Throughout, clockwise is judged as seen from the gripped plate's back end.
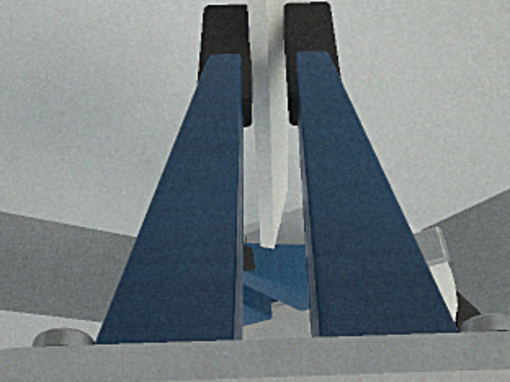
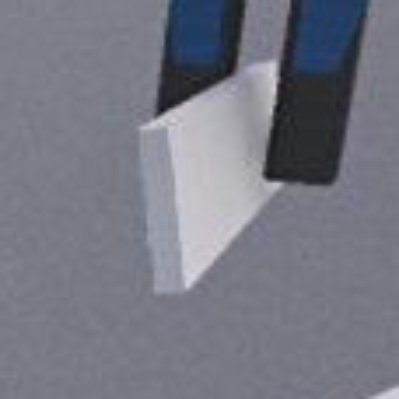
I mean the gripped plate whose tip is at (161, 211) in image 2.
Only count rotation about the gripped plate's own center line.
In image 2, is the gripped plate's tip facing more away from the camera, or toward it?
Toward

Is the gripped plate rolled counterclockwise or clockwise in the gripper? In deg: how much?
Clockwise, 13 deg

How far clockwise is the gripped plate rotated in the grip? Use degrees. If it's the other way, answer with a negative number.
13
